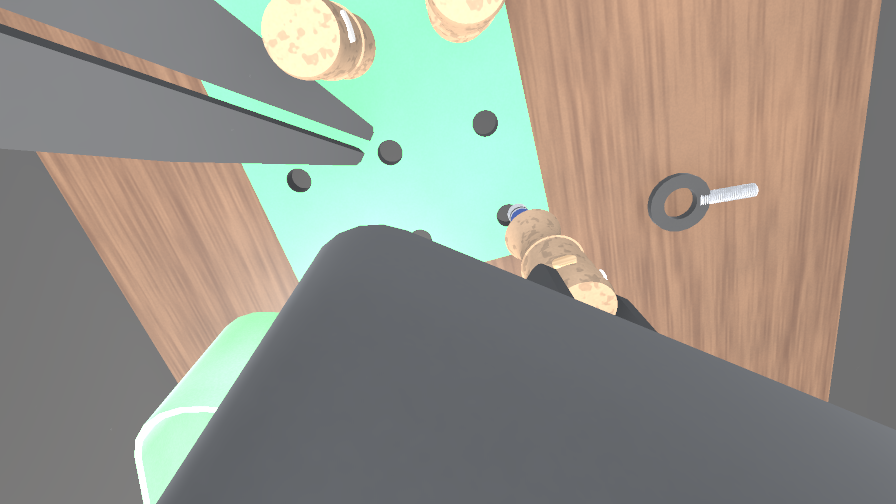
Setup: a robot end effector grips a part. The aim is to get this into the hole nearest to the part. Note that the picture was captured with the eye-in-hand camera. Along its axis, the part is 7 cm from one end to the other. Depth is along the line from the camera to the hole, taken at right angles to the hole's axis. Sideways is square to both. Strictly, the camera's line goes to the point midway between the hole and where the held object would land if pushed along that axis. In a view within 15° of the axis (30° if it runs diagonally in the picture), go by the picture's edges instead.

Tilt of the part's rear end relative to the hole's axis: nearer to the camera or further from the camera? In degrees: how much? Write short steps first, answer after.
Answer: If it were straight, the part would be seen about 20° from end-on
It's seen about 26° from end-on
Its rear end leans 26 - 20 = 6° further from the camera, so its tip points nearer to the camera
=> 6° further

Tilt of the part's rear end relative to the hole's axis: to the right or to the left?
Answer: right

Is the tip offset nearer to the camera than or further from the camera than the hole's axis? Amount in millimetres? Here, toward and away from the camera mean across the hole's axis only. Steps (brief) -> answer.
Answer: Tip at (517, 212), hole at (508, 215)
Gap along the axis ≈ 7.3 mm
Pushed straight in, it lands at (514, 207)
Its miss has a component of 4.3 px nearer to the camera
Scale that way ≈ 2.25 px/mm
Offset = 4.3 / 2.25 = 1.9 mm
=> 1.9 mm nearer
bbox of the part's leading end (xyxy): [507, 203, 527, 222]
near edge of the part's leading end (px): (513, 204)
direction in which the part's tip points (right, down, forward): [-0.10, -0.44, 0.89]
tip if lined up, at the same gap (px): (511, 221)
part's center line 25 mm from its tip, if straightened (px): (529, 235)
